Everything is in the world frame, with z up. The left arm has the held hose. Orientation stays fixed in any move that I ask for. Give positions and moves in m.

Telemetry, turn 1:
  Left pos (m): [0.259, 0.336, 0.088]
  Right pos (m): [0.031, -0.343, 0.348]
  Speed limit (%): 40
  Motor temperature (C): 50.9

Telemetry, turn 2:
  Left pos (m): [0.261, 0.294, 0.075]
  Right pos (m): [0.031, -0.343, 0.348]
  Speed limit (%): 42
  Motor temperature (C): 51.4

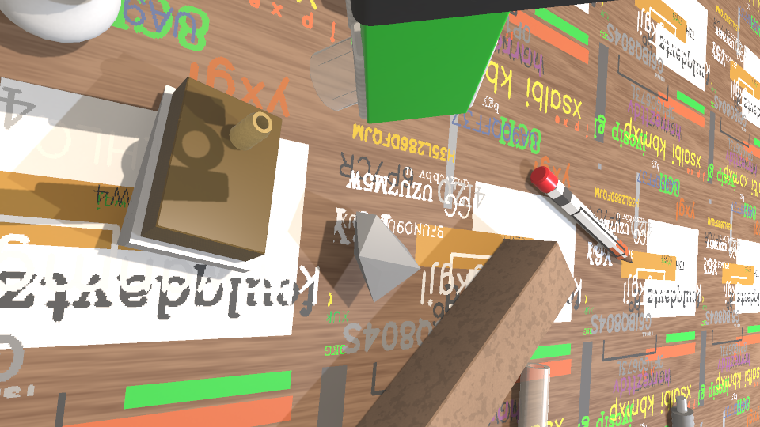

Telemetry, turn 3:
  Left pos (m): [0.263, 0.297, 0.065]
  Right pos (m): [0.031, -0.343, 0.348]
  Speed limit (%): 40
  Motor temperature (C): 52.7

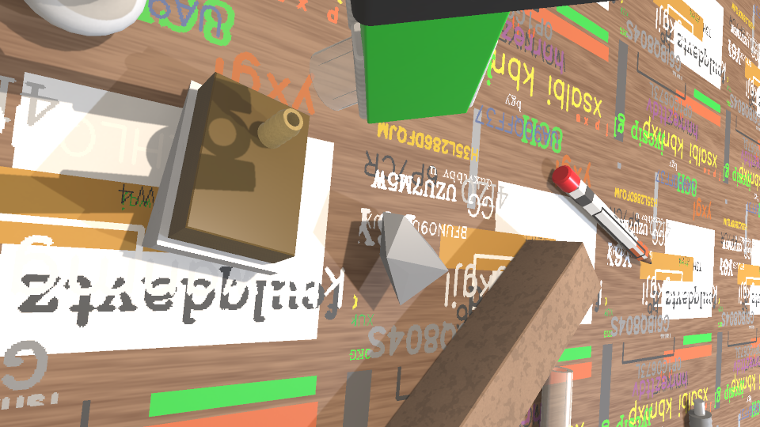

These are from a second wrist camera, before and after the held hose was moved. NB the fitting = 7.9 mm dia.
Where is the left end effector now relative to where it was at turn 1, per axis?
[0.004, -0.039, -0.023]

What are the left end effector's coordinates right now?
[0.263, 0.297, 0.065]
